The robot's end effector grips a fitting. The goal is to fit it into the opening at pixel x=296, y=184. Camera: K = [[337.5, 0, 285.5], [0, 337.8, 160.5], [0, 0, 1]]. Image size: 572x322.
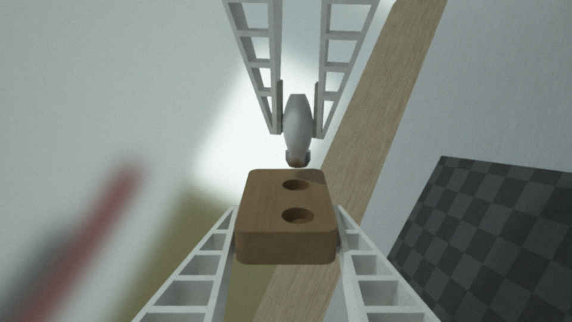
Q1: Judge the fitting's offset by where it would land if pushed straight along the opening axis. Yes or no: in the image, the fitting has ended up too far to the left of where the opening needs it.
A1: No

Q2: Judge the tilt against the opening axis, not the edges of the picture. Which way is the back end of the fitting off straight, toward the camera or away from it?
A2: Away from the camera, by 7°.

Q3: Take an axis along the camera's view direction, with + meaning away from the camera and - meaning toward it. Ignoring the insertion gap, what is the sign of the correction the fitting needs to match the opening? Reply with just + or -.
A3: -

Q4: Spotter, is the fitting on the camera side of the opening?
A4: No
